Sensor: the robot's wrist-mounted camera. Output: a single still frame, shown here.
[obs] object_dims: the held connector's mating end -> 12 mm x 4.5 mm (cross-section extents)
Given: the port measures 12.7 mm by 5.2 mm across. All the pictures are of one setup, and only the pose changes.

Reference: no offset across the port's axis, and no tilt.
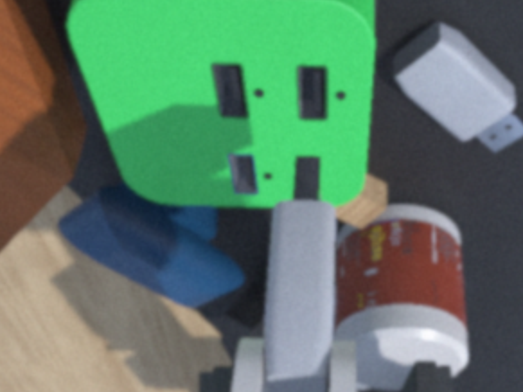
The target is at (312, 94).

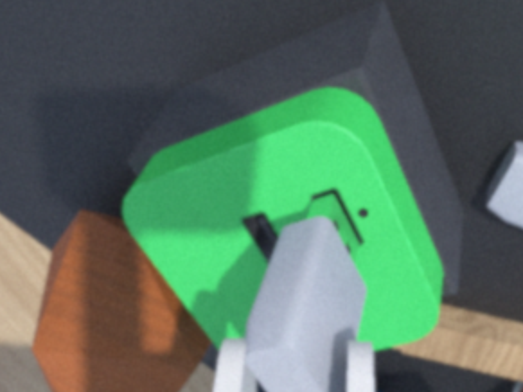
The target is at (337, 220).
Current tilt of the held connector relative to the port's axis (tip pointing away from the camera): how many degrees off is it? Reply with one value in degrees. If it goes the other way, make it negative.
0

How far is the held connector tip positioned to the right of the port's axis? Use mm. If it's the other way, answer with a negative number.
-0.1

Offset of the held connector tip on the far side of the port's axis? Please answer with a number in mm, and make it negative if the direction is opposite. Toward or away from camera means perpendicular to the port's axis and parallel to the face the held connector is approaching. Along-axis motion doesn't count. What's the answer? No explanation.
-0.1

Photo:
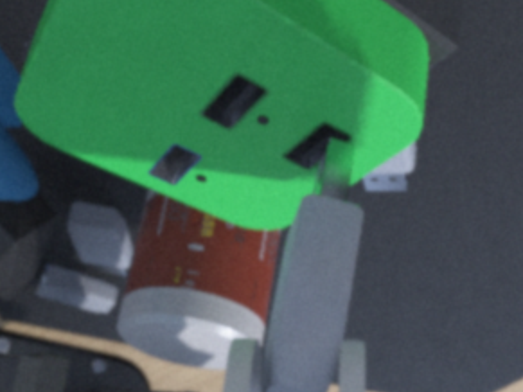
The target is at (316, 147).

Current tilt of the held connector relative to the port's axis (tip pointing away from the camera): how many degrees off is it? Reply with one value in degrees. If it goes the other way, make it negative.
-3

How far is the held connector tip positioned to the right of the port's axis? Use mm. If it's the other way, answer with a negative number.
3.5

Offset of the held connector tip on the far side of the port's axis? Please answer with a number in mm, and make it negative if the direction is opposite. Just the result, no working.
1.8

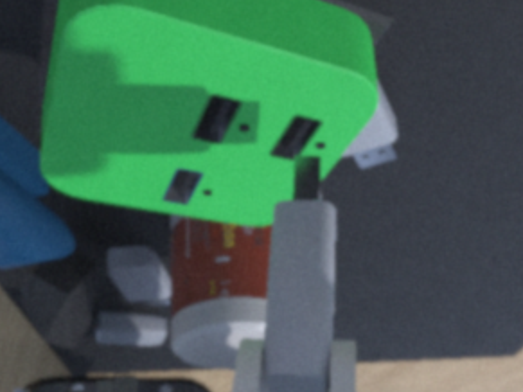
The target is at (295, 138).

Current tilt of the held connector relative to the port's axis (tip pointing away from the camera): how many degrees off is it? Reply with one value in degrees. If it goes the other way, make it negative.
8

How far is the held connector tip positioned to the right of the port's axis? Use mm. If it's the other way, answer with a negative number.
1.9

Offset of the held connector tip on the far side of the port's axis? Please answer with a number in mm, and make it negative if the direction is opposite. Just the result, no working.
-5.7

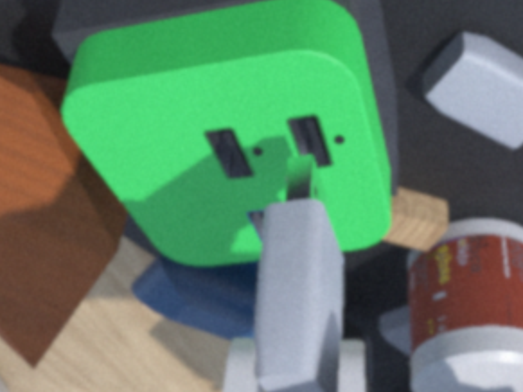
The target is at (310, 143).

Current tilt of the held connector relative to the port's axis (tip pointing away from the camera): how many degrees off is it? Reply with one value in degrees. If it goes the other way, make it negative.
0

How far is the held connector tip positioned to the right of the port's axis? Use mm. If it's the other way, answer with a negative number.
-0.1

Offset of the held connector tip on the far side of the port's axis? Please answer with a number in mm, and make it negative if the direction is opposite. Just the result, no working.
-0.3

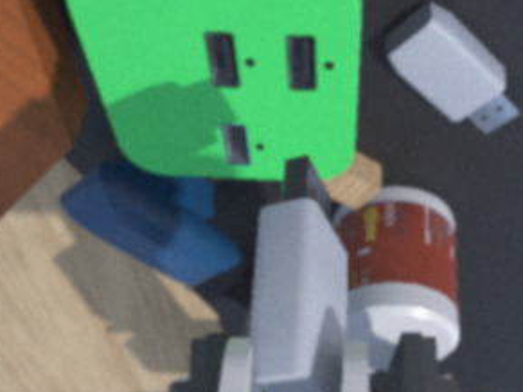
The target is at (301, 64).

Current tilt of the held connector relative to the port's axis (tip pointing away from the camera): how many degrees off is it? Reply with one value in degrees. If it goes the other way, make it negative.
0

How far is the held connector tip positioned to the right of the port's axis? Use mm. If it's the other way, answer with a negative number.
3.0

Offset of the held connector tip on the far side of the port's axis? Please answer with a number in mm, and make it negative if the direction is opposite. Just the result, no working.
-1.2

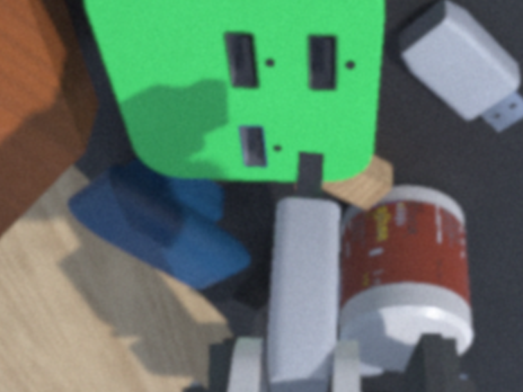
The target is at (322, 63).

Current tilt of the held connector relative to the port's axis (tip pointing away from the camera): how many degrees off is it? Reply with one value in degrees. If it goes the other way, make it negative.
-2

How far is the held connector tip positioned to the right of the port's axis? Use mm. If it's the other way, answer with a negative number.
-1.6

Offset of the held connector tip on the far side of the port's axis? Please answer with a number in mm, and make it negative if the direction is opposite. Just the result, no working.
-0.5

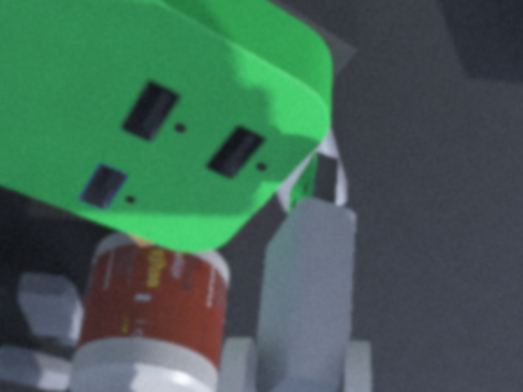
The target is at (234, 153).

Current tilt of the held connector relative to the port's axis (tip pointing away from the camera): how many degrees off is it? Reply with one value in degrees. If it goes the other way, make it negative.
-2

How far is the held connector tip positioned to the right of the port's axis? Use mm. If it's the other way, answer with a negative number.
14.1
